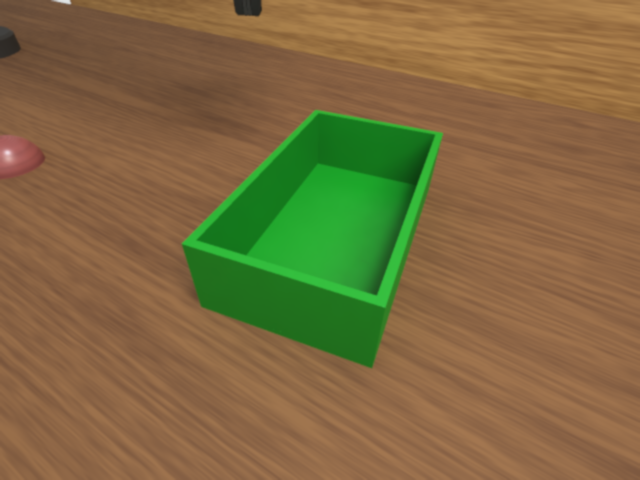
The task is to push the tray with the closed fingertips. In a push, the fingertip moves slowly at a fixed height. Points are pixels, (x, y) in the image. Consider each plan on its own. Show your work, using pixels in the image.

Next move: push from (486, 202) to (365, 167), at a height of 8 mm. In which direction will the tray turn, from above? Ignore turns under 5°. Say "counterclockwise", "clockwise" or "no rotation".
Center of mass: (336, 217)
Looking along the push, its line passes 65 mm right of the center of mass.
Pushing on the right turns it counterclockwise.
Answer: counterclockwise

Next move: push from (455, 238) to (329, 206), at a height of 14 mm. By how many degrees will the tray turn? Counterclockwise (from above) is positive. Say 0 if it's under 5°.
Center of mass: (336, 217)
Looking along the push, its line passes 8 mm right of the center of mass.
Pushing on the right turns it counterclockwise.
Answer: 10

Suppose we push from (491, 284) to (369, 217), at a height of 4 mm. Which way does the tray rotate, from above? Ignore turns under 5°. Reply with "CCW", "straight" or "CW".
Center of mass: (336, 217)
Looking along the push, its line passes 23 mm right of the center of mass.
Pushing on the right turns it counterclockwise.
Answer: CCW

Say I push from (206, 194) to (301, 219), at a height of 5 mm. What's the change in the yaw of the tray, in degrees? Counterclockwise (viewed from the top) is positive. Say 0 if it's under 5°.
Center of mass: (336, 217)
Looking along the push, its line passes 1 mm left of the center of mass.
That leaves almost no lever to turn it.
Answer: 0

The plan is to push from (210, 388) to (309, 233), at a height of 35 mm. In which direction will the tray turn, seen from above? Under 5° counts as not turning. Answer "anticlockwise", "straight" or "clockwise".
Center of mass: (336, 217)
Looking along the push, its line passes 1 mm right of the center of mass.
That leaves almost no lever to turn it.
Answer: straight

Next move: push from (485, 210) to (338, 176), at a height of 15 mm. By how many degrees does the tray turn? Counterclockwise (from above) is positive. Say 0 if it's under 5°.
Center of mass: (336, 217)
Looking along the push, its line passes 39 mm right of the center of mass.
Pushing on the right turns it counterclockwise.
Answer: 35
